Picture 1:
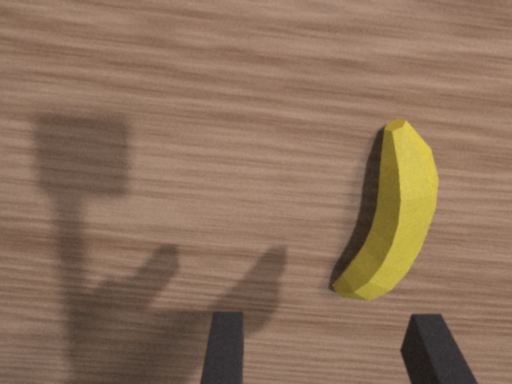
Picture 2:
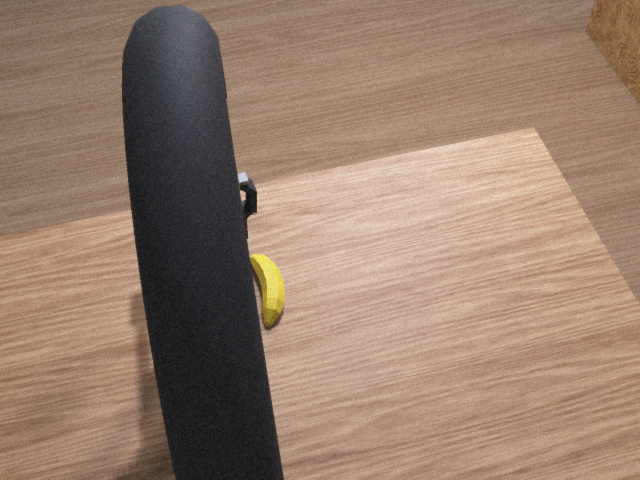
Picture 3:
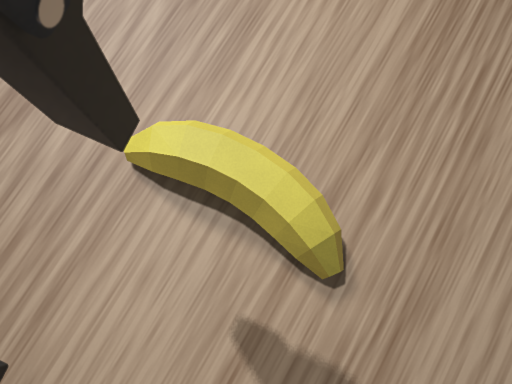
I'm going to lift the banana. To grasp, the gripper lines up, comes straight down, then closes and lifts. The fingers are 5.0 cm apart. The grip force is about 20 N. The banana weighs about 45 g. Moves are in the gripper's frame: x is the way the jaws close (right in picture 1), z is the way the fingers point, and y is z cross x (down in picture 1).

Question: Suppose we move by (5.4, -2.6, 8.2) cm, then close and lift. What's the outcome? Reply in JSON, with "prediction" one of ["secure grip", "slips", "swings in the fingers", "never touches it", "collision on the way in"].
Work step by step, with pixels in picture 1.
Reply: Open fingertips: (371, 141) and (485, 142)
Their height above the table: 1.6 cm
Way in: clear.
The fingers overlap it by 0.4 cm from their tips.
They meet a corner or a slope.
That's too steep for friction to hold.
Answer: {"prediction": "slips"}

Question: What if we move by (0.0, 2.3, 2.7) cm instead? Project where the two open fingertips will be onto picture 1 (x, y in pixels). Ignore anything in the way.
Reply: (246, 312) and (373, 313)

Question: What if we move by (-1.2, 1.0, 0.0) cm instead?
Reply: (208, 350) and (363, 352)

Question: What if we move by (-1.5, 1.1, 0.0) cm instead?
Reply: (198, 353) and (352, 354)

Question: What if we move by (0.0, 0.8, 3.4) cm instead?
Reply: (246, 273) and (375, 274)

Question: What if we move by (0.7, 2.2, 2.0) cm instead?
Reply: (264, 325) and (396, 327)

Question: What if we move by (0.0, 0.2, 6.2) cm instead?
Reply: (248, 217) and (362, 218)
